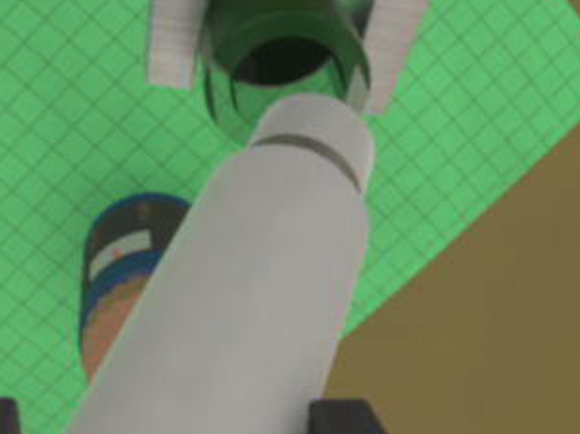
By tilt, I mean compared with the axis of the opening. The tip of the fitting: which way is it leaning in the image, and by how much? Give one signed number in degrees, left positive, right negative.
-20°
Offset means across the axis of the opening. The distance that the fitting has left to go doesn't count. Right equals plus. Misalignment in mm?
2 mm
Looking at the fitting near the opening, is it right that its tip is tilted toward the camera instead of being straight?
No
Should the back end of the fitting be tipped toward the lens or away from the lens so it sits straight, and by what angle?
Away from the lens, 9°
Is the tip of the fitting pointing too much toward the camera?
No
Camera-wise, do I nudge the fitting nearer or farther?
nearer
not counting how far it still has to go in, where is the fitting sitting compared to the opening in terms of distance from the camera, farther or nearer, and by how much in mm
farther, 3 mm
